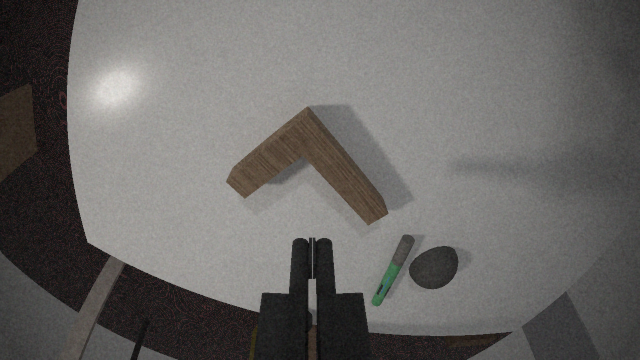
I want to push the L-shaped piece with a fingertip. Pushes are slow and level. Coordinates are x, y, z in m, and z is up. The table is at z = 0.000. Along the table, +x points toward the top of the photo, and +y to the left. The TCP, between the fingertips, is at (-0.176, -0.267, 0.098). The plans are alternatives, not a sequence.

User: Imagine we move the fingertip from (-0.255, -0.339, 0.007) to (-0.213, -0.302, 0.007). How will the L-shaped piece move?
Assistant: It slides along with almost no turn.

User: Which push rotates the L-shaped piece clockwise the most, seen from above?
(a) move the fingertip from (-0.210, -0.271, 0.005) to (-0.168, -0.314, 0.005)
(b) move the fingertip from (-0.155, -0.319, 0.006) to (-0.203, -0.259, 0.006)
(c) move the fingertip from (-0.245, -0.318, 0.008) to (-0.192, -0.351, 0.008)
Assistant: (b)

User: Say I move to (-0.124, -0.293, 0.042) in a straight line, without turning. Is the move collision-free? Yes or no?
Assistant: Yes

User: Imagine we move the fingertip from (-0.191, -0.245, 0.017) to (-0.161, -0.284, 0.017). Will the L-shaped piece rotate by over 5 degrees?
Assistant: No

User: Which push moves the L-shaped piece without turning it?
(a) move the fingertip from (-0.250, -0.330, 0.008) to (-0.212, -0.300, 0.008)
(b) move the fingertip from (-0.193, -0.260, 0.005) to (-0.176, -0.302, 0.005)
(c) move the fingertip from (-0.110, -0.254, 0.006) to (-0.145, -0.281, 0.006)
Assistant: (a)

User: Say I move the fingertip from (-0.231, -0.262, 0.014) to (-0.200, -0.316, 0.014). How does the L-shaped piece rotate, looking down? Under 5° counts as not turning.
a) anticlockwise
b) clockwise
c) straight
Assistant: a
